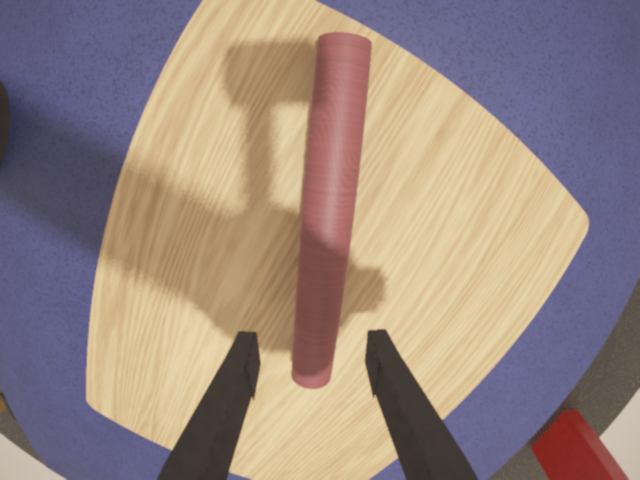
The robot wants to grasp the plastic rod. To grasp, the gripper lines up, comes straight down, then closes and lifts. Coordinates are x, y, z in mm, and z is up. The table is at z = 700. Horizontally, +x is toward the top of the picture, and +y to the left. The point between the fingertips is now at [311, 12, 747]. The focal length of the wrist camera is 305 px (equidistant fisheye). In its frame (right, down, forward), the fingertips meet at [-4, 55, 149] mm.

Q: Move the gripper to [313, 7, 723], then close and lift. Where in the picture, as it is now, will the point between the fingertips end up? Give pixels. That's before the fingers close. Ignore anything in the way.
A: [320, 319]

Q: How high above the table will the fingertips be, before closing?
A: 23 mm

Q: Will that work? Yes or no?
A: No

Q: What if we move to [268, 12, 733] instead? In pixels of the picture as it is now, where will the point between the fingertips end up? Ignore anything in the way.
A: [313, 386]

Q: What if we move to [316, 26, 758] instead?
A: [282, 353]
